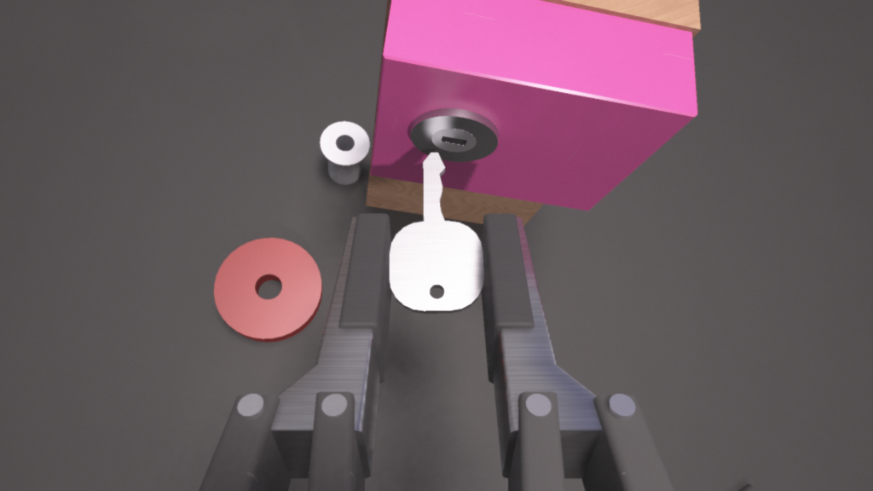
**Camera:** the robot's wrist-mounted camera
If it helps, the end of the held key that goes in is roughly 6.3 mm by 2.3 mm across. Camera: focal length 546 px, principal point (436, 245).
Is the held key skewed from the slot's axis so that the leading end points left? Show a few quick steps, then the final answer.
Leading end at (434, 154)
30 mm back along its center line: (436, 253)
If it were straight, that would be at (423, 254)
The difference has a component of 13.0 px right
At about 3.77 px/mm, that's 13.0 / 3.77 = 3.4 mm
Its rear end leans asin(3.4 / 30) = 7° that way, so its leading end points left
Answer: yes

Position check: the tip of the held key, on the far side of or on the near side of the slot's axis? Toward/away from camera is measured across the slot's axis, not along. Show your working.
Leading end at (434, 154), slot at (454, 140)
Gap along the axis ≈ 1.9 mm
Pushed straight in, it lands at (435, 148)
Its miss has a component of 9.9 px to the far side
Scale that way ≈ 1.8 px/mm
Offset = 9.9 / 1.8 = 5.5 mm
Answer: far side

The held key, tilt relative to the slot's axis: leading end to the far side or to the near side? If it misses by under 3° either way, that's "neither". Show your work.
Leading end at (434, 154)
30 mm back along its center line: (436, 253)
If it were straight, that would be at (423, 254)
The difference has a component of 1.2 px to the near side
At about 1.19 px/mm, that's 1.2 / 1.19 = 1.0 mm
Its rear end leans asin(1.0 / 30) = 2° that way, so its leading end points to the far side
Answer: neither

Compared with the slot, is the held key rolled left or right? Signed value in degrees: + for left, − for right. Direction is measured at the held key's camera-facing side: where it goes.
9
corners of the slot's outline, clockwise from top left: (442, 135), (467, 140), (465, 145), (440, 141)
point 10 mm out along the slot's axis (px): (450, 173)
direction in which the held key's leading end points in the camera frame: [-0.02, -0.93, 0.36]
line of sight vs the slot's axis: 60°
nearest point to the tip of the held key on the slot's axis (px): (453, 146)
